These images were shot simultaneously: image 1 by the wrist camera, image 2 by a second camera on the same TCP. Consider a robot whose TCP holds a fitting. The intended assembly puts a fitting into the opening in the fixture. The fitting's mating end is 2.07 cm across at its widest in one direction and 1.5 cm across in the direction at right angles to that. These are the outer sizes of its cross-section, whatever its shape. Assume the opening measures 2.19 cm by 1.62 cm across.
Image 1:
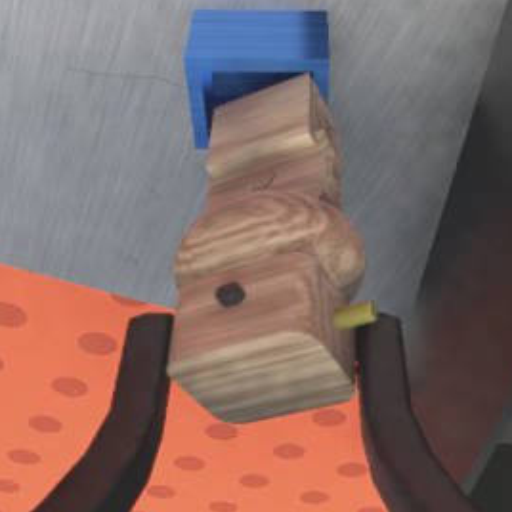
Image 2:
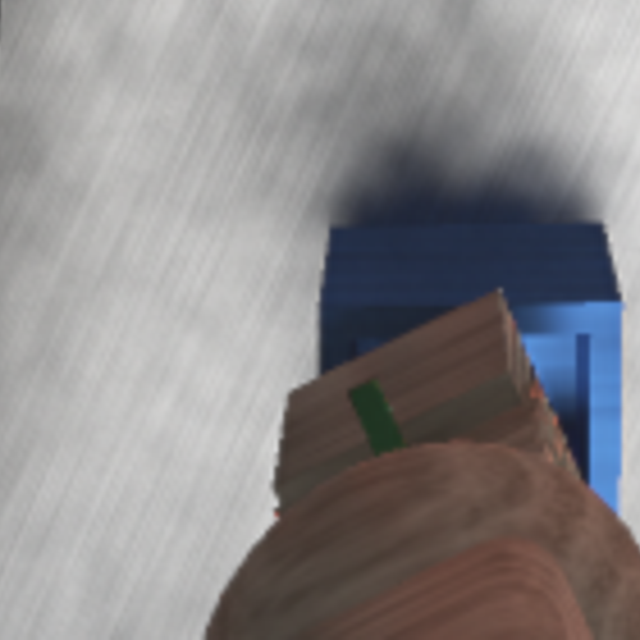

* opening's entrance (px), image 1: (258, 106)
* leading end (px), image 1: (277, 116)
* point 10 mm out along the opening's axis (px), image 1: (256, 137)
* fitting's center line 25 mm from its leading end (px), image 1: (272, 205)
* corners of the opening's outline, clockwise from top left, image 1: (200, 71), (313, 72), (312, 139), (207, 138)
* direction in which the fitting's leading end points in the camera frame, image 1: [0.02, -0.76, 0.65]
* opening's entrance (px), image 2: (469, 426)
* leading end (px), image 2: (427, 411)
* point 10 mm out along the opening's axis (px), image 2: (471, 486)
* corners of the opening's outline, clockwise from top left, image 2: (349, 339), (590, 334), (588, 511), (347, 518)
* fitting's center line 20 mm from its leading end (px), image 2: (429, 527)
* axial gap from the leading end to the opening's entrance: 0.7 mm
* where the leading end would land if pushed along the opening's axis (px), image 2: (427, 407)
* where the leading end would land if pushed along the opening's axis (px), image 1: (277, 114)
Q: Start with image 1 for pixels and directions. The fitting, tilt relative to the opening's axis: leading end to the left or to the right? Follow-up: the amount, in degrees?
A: 0°
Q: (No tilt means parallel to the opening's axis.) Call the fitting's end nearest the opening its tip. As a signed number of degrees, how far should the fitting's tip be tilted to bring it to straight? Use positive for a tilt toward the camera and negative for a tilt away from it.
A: -3°
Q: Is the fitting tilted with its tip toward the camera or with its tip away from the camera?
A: It's tilted 3° with its tip toward the camera.
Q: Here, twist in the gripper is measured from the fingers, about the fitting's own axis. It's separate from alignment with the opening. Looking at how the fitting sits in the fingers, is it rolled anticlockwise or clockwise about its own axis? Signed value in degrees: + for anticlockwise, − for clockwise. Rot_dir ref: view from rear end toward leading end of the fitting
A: 25
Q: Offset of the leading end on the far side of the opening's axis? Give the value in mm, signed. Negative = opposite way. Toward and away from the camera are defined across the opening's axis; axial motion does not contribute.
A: 1.5
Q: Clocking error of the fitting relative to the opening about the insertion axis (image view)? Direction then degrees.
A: CCW 25 deg
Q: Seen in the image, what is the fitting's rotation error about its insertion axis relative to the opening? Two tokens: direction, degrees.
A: anticlockwise 25
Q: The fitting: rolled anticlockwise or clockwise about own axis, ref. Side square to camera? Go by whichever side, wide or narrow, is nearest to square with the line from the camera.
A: anticlockwise
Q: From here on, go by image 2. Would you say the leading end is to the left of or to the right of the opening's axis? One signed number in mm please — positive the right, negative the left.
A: -3.8
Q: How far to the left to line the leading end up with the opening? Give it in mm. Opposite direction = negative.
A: -3.8
